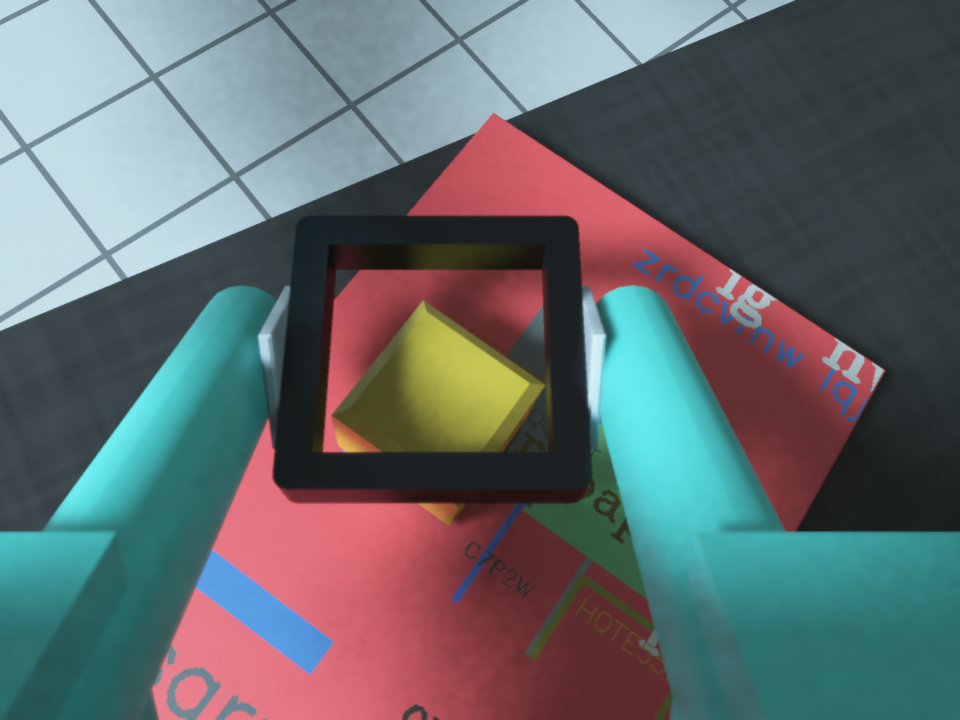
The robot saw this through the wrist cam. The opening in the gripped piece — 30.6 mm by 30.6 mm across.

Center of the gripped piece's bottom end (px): (437, 364)
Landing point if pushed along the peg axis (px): (433, 387)
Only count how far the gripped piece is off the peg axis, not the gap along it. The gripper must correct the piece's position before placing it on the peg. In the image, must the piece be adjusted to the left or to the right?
To the right
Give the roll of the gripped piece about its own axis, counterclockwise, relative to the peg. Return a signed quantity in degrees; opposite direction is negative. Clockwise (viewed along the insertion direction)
+35
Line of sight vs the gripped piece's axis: 24°
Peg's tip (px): (440, 396)
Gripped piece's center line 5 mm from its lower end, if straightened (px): (439, 352)
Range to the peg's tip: 13.3 cm
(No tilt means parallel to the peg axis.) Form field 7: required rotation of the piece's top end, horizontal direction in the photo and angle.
Right, 6°
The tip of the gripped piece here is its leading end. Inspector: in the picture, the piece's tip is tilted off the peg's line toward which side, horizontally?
Right
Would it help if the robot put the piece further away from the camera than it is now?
No
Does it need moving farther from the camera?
No.
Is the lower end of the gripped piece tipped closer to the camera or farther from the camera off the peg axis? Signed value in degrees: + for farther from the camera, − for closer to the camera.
-4
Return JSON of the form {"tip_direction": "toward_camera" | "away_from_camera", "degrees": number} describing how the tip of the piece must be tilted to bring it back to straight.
{"tip_direction": "away_from_camera", "degrees": 4}
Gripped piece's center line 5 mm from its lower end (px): (435, 350)
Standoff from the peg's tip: 10.8 mm
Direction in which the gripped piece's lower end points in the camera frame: [0.00, 0.39, 0.92]
